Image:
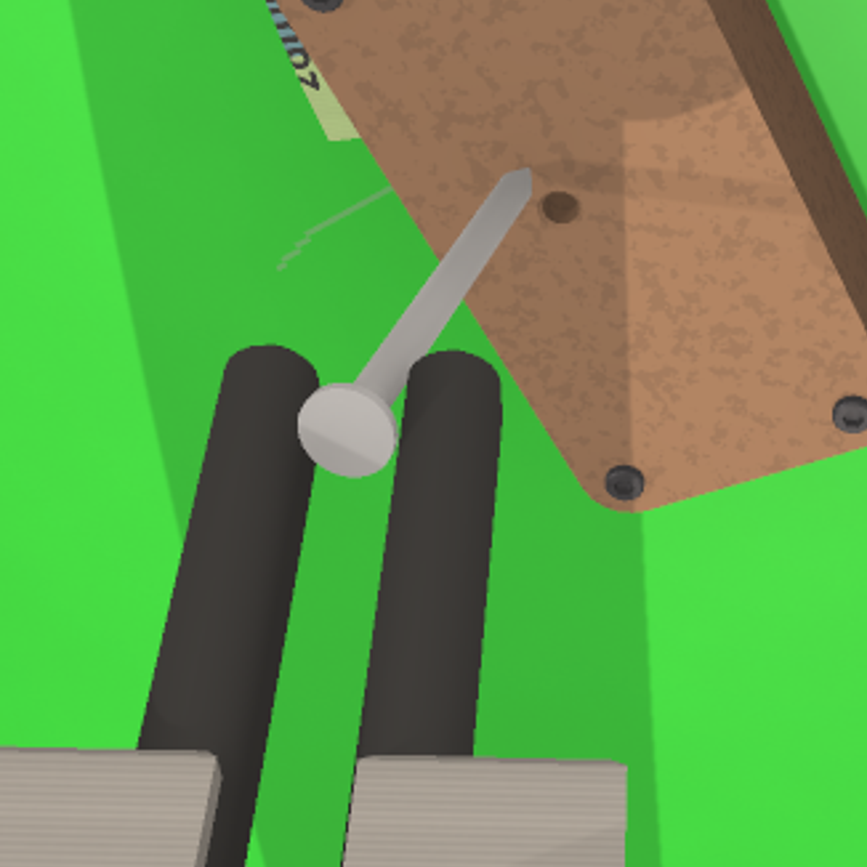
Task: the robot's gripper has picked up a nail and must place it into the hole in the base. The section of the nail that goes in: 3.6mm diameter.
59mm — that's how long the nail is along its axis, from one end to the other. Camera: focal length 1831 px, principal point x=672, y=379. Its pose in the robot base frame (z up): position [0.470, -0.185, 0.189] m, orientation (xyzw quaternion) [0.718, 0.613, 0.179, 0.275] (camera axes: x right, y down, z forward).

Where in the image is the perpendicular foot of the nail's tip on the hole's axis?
x=559, y=211

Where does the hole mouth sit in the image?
x=560, y=210

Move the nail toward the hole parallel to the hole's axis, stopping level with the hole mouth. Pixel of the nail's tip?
x=528, y=168

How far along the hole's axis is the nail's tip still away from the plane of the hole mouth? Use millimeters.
0.2 mm

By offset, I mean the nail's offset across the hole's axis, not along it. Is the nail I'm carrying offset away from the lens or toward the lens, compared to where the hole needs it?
It's offset toward the lens.

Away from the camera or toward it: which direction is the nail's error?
Toward the camera.

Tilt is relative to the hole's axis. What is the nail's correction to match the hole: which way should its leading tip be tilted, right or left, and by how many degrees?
Left, 8 degrees

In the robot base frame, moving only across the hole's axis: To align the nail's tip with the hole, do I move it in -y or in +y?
+y

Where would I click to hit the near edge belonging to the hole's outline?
x=564, y=195

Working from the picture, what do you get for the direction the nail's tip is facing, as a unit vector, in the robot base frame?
[0.20, 0.06, -0.98]

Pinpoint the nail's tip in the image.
x=527, y=169

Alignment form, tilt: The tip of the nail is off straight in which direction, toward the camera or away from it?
The tip is off straight by 9° away from the camera.

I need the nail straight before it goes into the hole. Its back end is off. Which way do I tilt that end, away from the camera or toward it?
Away from the camera.

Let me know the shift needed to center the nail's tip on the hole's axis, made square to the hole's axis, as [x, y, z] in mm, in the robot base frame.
[5.6, 2.2, 0.0]

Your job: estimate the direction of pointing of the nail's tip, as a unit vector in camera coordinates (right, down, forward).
[0.17, -0.45, 0.88]
